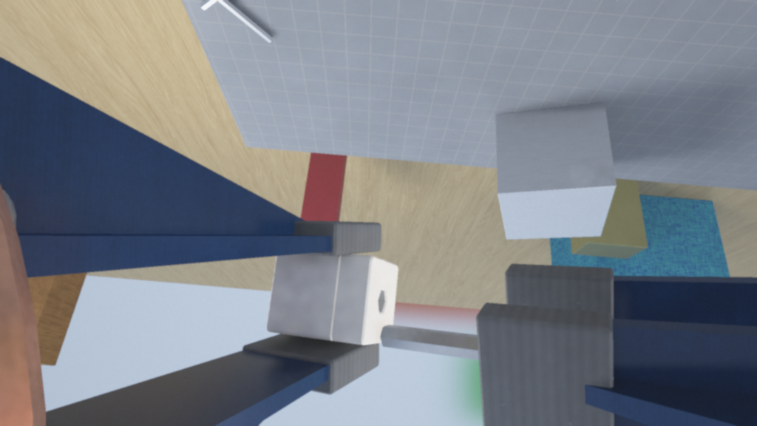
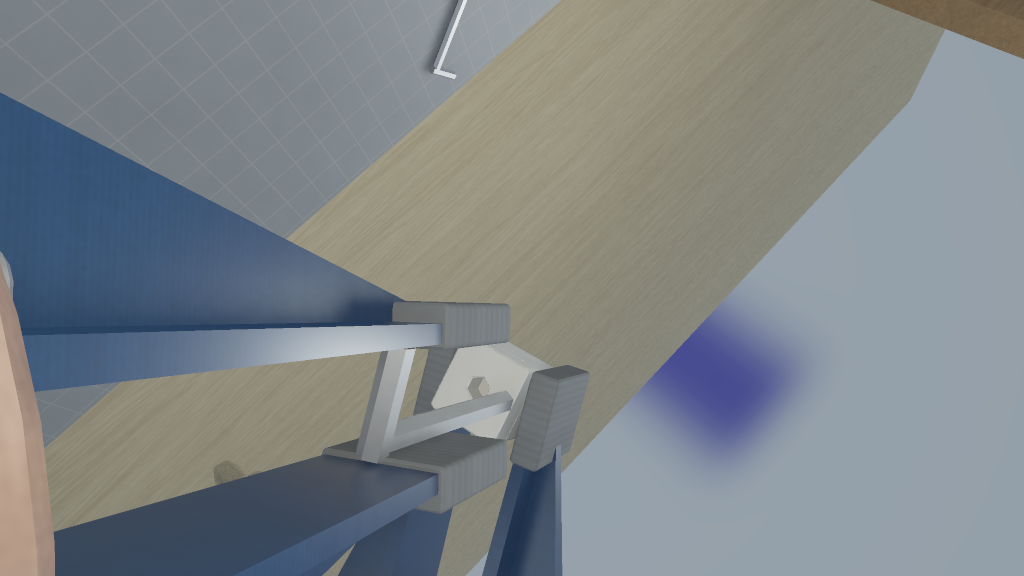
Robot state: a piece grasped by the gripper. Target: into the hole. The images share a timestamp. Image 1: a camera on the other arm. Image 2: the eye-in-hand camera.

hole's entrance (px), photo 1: [382, 301]
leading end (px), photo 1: [384, 335]
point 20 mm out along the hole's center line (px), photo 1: [469, 309]
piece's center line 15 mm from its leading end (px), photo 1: [446, 343]
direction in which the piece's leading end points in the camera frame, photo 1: [-0.89, 0.01, 0.46]
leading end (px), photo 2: [504, 401]
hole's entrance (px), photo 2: [477, 388]
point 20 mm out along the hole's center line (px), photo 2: [436, 389]
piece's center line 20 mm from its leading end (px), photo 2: [459, 414]
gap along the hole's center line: 1 mm
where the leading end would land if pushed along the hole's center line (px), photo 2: [505, 400]
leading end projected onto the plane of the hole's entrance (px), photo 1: [380, 334]

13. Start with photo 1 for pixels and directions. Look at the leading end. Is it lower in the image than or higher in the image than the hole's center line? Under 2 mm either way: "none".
lower

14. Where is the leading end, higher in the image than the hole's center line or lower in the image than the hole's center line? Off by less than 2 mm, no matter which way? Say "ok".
lower

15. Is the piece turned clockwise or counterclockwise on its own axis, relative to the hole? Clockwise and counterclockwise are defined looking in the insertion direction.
counterclockwise

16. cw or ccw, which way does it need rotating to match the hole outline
cw

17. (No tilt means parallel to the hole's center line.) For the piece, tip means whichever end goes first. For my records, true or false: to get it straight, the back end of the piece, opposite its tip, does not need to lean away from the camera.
False

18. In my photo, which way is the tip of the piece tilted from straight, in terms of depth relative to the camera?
Away from the camera
